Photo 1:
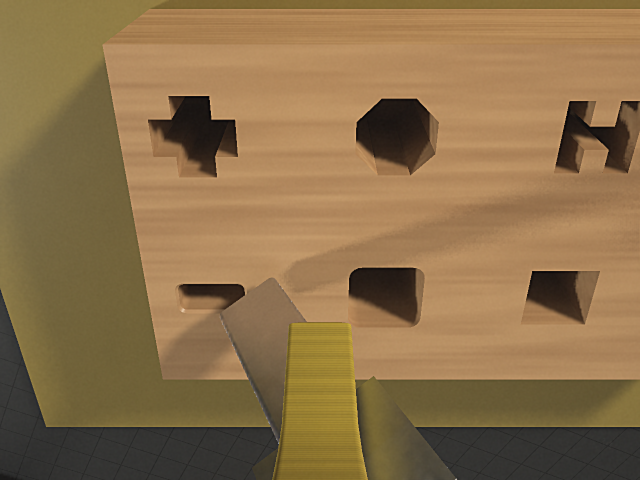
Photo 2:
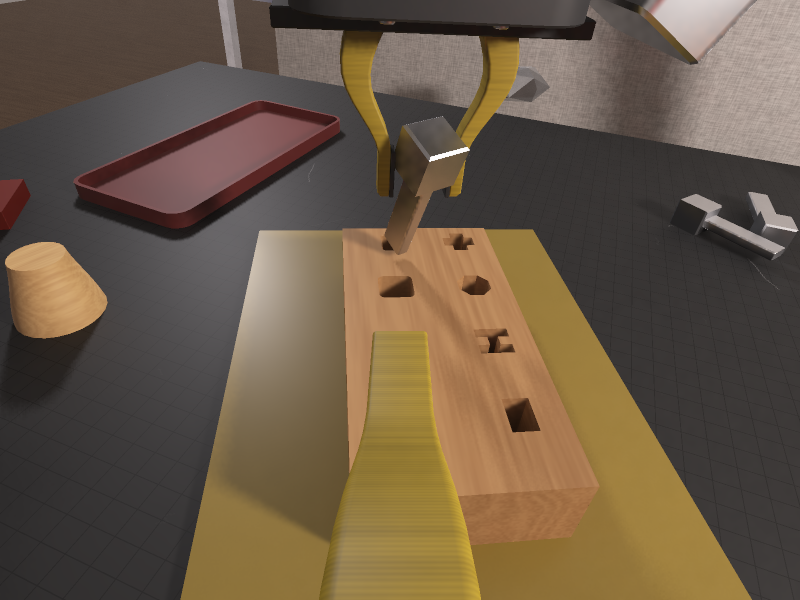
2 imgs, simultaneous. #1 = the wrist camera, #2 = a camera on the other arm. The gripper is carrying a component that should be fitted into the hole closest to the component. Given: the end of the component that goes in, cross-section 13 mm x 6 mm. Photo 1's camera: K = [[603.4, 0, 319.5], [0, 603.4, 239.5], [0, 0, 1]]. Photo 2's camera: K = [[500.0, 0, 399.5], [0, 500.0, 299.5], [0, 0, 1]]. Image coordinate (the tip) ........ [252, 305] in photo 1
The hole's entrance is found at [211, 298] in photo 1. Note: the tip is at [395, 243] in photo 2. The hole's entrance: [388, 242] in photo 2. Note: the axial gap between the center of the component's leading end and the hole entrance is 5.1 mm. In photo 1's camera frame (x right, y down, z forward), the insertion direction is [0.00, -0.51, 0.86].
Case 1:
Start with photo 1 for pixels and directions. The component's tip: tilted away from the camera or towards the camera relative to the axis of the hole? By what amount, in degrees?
14 degrees away

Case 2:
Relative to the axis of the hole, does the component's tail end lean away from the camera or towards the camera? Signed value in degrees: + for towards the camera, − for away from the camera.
+14

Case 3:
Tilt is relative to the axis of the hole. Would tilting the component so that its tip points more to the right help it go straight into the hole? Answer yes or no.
yes

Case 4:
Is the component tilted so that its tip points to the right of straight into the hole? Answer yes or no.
no

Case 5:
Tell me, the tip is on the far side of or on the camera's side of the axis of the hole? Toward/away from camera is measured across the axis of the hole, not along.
Camera's side

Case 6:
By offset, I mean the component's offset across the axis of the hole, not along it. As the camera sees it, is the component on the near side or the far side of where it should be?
the near side

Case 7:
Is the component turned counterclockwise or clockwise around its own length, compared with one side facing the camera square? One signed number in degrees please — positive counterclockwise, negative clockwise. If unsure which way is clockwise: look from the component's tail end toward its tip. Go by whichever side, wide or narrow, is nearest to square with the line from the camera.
+5

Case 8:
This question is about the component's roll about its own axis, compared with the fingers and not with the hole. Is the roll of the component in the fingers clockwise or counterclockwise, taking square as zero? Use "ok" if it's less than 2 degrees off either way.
Counterclockwise

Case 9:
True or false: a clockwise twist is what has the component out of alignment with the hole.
False

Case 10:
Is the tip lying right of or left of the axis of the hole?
Right
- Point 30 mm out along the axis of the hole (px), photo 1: [183, 409]
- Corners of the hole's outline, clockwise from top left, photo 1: [176, 285], [243, 285], [245, 311], [180, 311]
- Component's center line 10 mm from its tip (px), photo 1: [267, 329]
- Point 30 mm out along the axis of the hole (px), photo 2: [391, 185]
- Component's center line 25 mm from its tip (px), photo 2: [409, 208]
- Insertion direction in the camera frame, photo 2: [-0.06, 0.78, 0.63]
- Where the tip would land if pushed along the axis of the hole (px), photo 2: [395, 252]
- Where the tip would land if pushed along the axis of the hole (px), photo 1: [255, 290]

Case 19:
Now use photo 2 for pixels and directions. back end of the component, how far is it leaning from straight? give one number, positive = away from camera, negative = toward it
-20°

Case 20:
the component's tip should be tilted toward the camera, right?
yes
